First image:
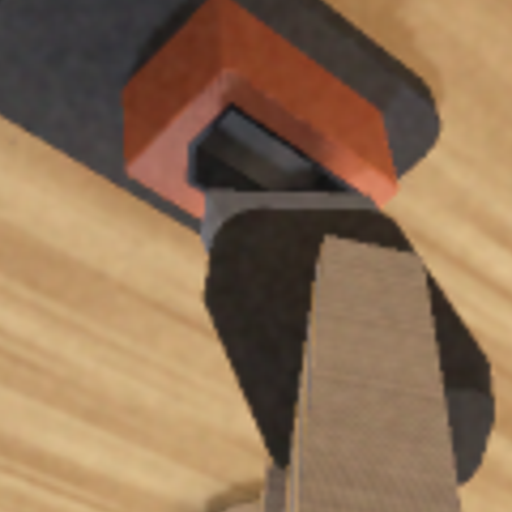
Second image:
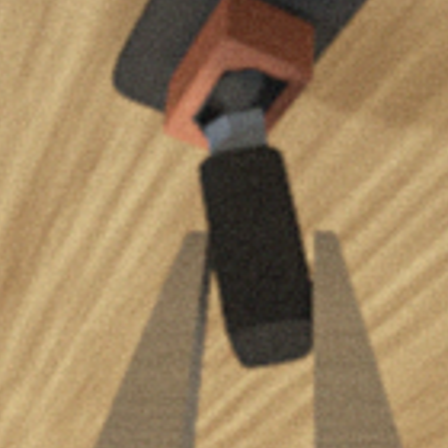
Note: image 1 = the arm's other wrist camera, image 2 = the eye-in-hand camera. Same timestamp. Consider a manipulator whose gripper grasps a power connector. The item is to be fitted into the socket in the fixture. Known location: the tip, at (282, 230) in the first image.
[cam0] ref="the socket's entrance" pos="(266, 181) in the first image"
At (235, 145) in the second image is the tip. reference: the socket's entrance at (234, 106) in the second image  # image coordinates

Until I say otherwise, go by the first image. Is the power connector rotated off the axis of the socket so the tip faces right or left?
left
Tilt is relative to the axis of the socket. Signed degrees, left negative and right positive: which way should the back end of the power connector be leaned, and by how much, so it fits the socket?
-11°
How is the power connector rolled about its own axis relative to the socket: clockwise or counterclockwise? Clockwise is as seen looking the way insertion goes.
counterclockwise
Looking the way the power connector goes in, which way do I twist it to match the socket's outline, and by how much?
Clockwise, 31°
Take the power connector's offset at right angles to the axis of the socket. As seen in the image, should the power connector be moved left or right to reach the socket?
Left
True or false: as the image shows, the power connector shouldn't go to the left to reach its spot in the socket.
False
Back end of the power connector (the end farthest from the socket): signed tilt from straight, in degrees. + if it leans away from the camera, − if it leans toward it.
-9°
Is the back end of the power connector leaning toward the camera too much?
Yes
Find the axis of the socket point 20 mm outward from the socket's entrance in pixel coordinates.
(283, 297)
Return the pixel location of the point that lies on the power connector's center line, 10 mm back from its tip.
(308, 276)
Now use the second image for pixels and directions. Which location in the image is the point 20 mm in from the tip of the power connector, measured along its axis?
(253, 238)
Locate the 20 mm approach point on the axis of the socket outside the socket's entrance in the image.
(228, 185)
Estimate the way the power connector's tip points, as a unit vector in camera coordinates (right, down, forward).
[-0.20, -0.88, 0.43]
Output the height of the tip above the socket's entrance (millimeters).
9.3
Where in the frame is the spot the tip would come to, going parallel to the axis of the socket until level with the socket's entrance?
(238, 110)
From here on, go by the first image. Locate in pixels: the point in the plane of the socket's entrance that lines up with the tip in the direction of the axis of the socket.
(275, 178)
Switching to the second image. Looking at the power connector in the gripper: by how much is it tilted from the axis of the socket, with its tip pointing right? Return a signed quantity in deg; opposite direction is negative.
-12
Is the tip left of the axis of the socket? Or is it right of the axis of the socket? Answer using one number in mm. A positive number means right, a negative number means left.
0.7
